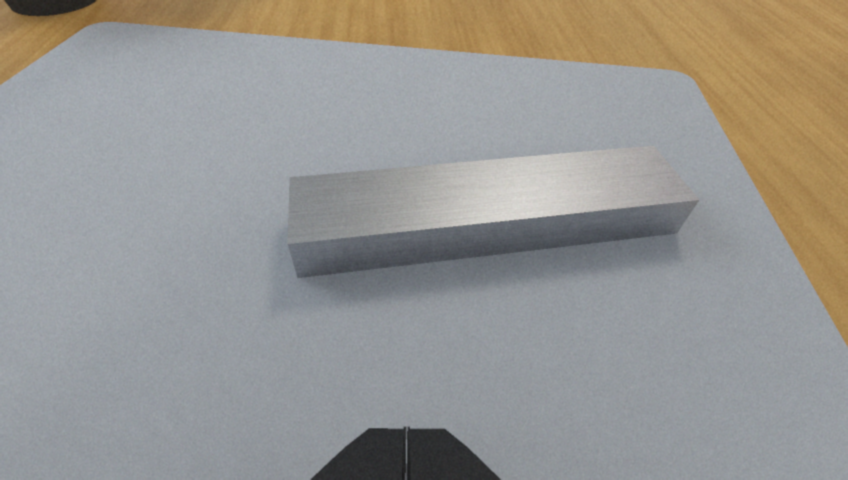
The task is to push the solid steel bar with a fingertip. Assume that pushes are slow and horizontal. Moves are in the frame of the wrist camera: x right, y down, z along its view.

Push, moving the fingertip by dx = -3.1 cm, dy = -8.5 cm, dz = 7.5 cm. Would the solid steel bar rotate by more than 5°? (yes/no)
yes
